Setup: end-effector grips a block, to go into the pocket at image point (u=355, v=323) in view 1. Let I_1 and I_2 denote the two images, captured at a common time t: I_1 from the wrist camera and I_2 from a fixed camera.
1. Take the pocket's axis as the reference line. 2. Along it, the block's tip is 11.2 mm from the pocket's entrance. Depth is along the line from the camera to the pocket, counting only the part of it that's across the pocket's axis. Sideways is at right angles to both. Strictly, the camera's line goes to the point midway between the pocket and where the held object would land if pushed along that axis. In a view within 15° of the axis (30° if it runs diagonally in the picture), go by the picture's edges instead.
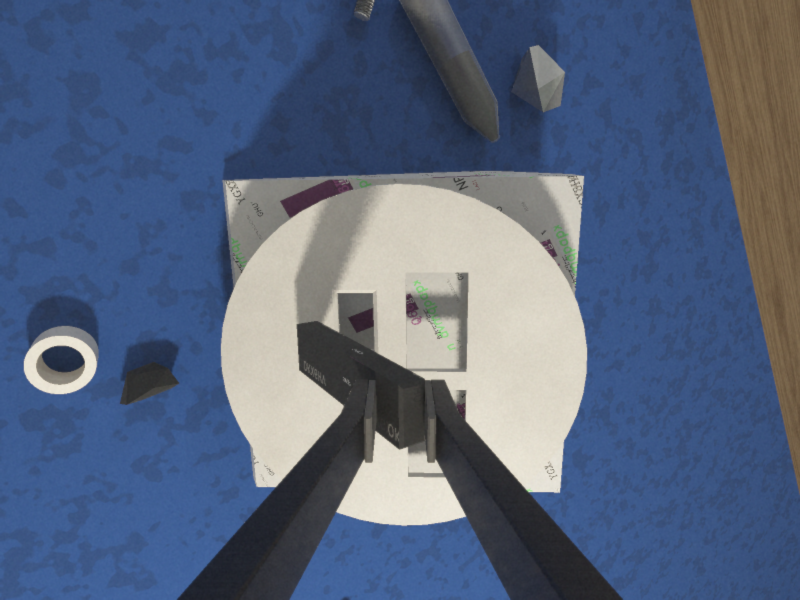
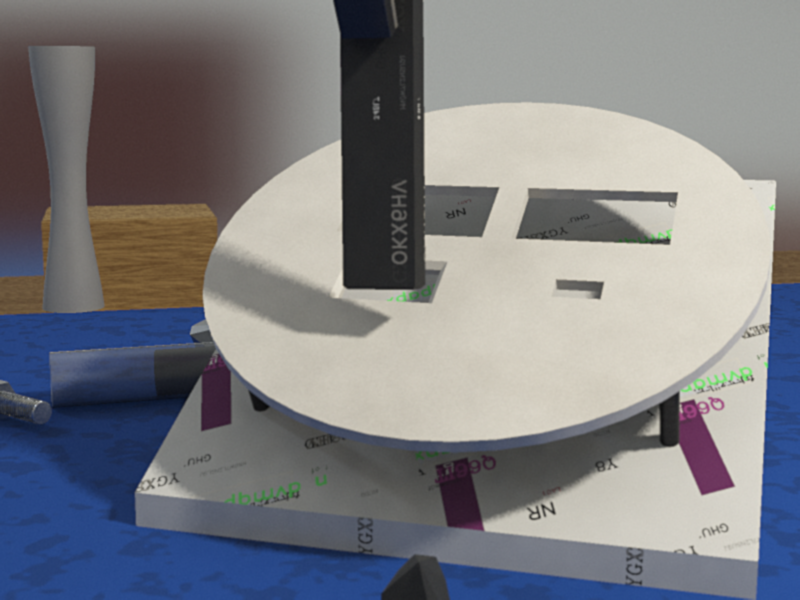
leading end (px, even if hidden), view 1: x=307, y=344
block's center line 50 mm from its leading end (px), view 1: x=365, y=383
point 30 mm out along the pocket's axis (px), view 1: x=344, y=349
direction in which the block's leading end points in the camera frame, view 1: [-0.52, -0.18, 0.83]
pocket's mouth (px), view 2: x=388, y=279
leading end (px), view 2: x=384, y=289
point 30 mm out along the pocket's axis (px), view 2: x=372, y=187
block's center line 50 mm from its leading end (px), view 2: x=382, y=91
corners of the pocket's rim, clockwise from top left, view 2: x=352, y=260, x=440, y=264, x=427, y=298, x=336, y=293
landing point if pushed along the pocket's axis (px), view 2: x=390, y=322
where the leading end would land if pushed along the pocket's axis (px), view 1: x=313, y=335
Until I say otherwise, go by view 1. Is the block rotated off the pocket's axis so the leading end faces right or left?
left
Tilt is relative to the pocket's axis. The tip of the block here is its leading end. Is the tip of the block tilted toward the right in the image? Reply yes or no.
no
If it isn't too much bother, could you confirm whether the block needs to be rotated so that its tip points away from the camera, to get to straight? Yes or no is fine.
No
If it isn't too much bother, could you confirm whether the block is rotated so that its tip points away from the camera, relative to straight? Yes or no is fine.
Yes
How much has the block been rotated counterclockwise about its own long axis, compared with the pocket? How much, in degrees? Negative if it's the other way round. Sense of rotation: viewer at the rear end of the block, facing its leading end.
-0.9
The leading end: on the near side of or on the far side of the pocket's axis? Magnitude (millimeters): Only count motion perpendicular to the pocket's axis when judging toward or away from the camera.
far side, 13.7 mm
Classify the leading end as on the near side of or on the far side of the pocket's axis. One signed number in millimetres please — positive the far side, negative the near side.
13.7
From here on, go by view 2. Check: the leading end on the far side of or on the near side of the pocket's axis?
near side
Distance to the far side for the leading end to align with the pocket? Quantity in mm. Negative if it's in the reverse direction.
19.0
